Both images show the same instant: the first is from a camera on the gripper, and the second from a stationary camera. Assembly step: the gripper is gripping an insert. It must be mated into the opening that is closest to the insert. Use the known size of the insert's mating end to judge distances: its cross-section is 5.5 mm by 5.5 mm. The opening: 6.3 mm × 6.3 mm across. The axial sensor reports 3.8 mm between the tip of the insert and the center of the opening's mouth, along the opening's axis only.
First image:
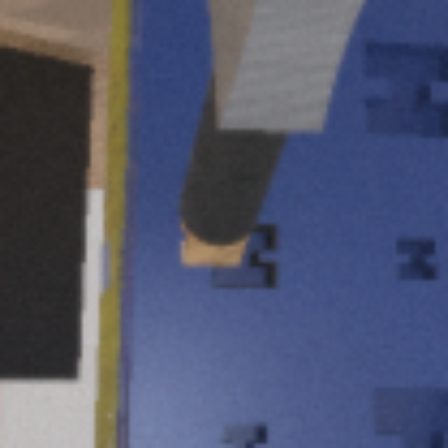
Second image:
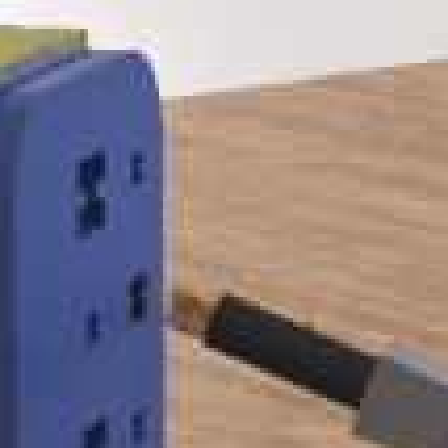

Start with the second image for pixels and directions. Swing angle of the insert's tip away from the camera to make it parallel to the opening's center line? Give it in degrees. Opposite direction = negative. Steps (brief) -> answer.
If it were straight, the insert would be seen about 72° from end-on
It's seen about 79° from end-on
Its tail end leans 79 - 72 = 7° away from the camera, so its tip points toward the camera
So: +7
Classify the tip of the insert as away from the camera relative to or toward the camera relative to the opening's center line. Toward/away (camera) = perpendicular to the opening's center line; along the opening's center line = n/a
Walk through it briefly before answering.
The second image: tip at [173, 301], opening at [137, 299]
The first image: tip at [209, 239], opening at [245, 255]
Let g be the gap along the axis, d the offset away from the second image's camera, and s the offset downward in the second image
s ≈ -0.1 mm
In the second image it looks 5.1 mm out along the axis: 0.95 g + 0.32 d = 5.1
In the first image it looks -2.4 mm out along the axis: 0.23 g - 0.7 d + 0.68 s = -2.4
Solving: g = 3.8 mm, d = 4.6 mm
So: Away
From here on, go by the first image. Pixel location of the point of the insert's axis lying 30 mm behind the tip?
[261, 68]
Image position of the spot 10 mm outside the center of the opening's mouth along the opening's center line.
[266, 243]
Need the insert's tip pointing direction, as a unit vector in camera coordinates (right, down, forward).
[-0.19, 0.61, 0.77]
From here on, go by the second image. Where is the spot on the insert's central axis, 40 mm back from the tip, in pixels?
[430, 411]
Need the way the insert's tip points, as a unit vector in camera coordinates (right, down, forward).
[-0.89, -0.40, 0.22]
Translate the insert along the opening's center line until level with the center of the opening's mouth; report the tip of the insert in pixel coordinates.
[148, 299]
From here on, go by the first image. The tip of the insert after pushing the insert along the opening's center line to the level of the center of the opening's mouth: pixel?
[202, 244]
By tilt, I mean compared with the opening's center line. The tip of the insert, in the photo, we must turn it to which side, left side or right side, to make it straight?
left
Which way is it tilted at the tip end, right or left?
right
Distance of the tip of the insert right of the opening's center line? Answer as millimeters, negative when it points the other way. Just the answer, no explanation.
-4.5
